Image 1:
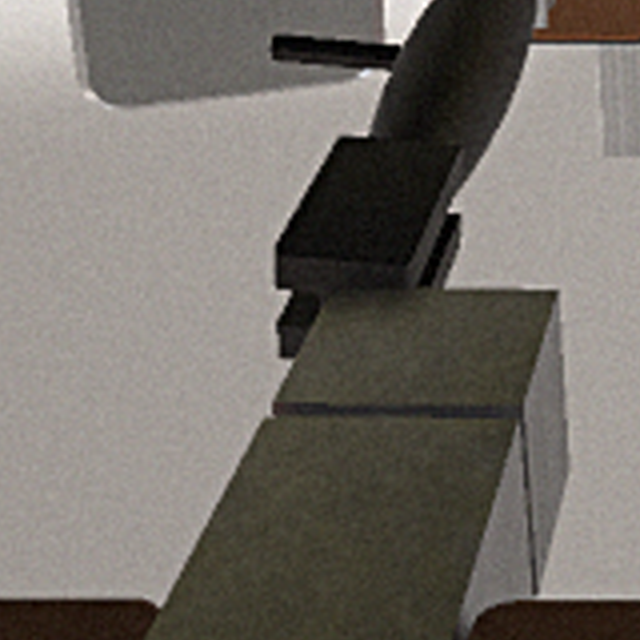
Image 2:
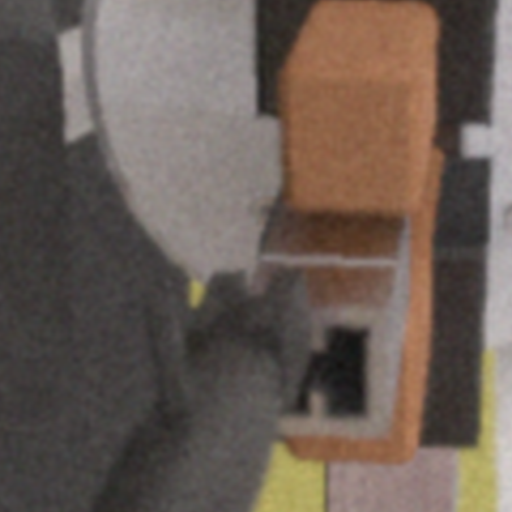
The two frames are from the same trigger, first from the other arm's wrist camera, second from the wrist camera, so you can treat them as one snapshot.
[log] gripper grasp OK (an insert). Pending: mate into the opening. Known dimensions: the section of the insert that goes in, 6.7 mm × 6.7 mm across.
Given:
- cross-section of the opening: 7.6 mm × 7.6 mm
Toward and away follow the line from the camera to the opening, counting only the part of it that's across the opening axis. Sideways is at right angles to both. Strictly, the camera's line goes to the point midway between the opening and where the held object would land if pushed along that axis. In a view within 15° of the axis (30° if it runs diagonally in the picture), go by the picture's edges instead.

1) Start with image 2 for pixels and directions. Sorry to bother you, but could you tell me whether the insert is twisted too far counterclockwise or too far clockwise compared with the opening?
Counterclockwise

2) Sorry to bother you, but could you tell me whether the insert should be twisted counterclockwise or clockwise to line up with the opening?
Clockwise

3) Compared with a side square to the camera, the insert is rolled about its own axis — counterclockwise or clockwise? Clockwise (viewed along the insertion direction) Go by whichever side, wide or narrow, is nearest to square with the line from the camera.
Counterclockwise

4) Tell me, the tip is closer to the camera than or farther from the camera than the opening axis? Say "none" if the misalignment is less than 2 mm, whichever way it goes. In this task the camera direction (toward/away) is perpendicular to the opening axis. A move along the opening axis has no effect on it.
Closer

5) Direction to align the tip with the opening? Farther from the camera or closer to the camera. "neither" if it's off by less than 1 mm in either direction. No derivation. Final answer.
Farther

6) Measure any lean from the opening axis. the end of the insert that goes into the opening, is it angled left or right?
right

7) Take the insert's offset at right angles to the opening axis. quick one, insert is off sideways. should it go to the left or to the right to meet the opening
to the right

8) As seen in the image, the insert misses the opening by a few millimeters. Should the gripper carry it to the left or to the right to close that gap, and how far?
To the right, 5.0 mm
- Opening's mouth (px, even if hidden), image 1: (454, 380)
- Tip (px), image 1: (341, 313)
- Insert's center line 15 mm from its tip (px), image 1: (426, 138)
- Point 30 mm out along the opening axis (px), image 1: (567, 79)
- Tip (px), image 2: (264, 308)
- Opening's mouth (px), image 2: (316, 372)
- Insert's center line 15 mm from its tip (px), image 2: (218, 409)
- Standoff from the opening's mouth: 0.3 mm
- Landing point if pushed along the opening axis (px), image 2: (265, 306)
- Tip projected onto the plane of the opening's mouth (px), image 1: (339, 317)
